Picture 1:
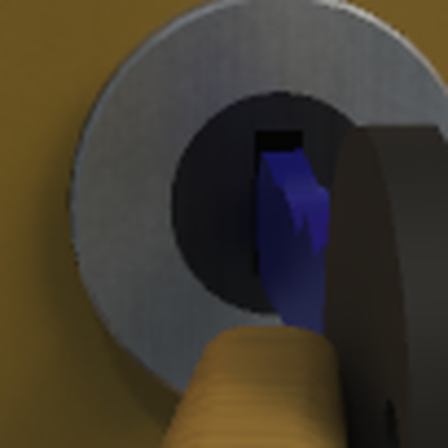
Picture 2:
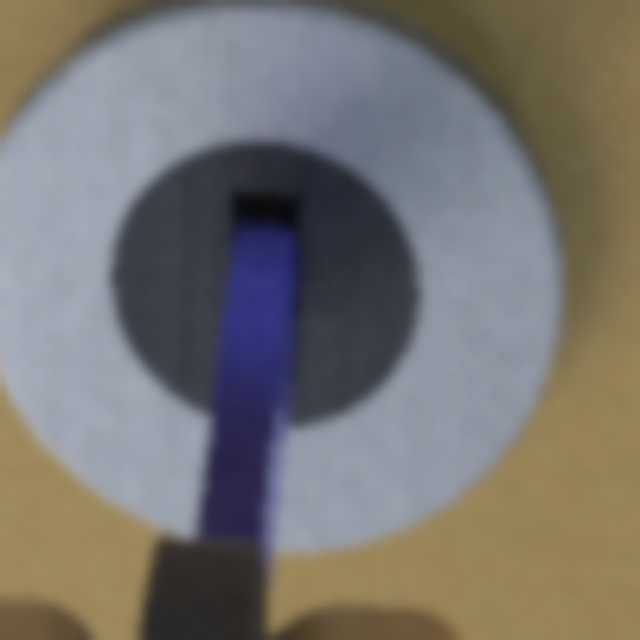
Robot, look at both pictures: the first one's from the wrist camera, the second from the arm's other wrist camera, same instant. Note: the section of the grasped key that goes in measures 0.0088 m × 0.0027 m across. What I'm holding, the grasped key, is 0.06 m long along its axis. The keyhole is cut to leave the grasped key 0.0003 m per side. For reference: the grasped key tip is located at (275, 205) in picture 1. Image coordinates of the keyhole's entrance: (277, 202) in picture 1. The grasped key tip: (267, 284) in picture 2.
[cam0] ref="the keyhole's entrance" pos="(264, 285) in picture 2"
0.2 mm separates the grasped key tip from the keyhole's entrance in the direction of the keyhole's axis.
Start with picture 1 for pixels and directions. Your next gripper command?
It's lined up and straight, so push it straight in.
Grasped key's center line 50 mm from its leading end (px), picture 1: (413, 417)
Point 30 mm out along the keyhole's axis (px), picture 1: (351, 311)
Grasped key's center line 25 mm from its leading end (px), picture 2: (232, 586)
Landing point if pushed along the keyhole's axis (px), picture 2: (267, 283)
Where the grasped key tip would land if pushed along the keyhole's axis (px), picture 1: (275, 204)
